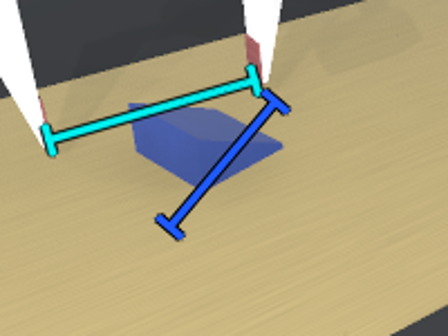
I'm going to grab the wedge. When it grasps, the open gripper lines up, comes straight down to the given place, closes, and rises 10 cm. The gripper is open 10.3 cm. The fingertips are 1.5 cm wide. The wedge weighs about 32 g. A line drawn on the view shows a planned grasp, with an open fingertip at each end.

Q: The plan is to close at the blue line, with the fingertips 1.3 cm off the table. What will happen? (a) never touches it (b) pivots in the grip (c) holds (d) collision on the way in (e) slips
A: e
